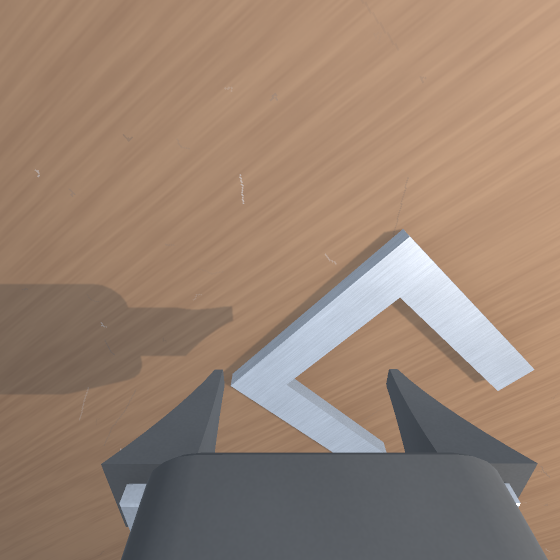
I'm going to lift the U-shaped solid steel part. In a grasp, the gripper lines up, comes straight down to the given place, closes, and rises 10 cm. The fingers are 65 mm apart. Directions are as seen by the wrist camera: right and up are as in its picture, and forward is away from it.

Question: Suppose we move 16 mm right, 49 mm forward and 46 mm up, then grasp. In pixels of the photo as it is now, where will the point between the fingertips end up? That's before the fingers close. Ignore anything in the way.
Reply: (327, 266)

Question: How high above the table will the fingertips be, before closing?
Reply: 6 mm

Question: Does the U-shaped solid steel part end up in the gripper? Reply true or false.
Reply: false
